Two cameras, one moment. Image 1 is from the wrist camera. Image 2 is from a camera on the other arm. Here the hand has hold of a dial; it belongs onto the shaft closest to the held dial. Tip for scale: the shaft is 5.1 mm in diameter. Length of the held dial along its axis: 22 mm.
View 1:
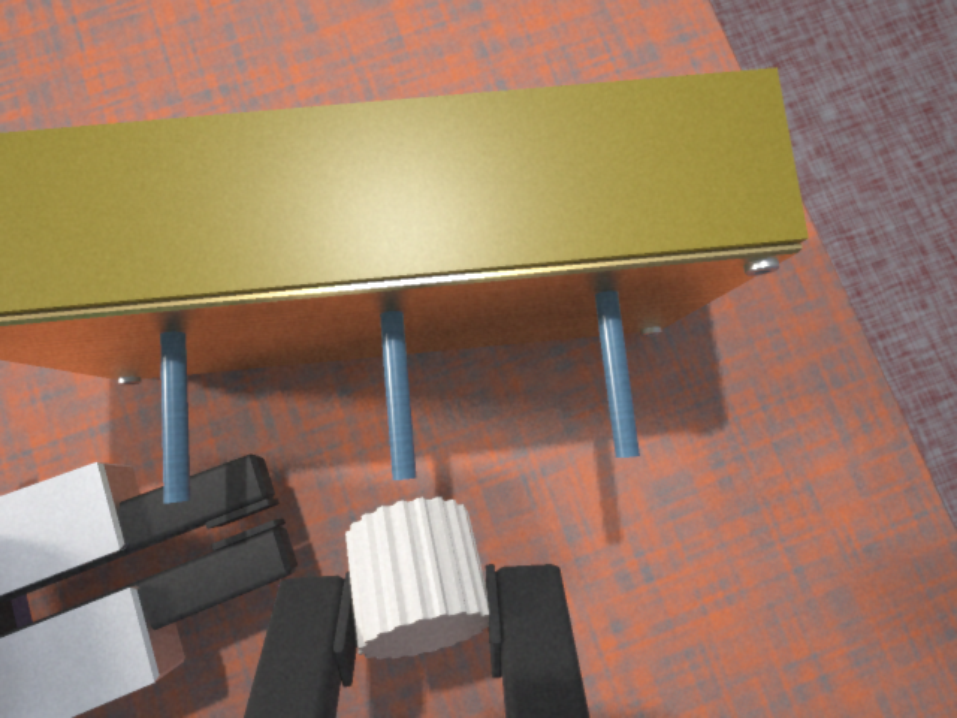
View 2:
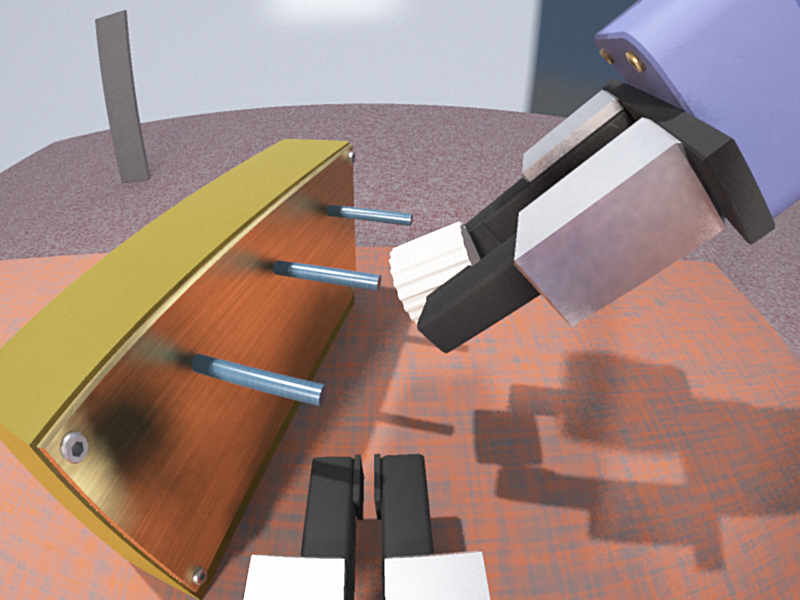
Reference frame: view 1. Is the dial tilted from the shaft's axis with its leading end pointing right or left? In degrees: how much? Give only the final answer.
5.1° left

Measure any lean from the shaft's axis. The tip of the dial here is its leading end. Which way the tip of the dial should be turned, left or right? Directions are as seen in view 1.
It should be turned to the right.

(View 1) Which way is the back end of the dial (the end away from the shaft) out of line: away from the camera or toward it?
Toward it

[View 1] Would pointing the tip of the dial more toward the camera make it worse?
No
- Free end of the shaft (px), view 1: [404, 478]
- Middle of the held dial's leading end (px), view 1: [408, 526]
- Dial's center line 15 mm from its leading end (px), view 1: [420, 599]
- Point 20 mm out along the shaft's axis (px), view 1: [412, 577]
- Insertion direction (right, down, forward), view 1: [-0.10, -0.98, 0.15]
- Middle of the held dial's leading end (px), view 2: [409, 287]
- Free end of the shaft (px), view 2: [379, 282]
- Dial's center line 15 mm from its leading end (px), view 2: [454, 270]
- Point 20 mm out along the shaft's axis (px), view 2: [442, 293]
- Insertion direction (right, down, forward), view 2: [-0.97, -0.16, 0.16]
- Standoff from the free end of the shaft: 10 mm
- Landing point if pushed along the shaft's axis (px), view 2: [379, 282]
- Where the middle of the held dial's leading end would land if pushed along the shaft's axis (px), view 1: [404, 479]
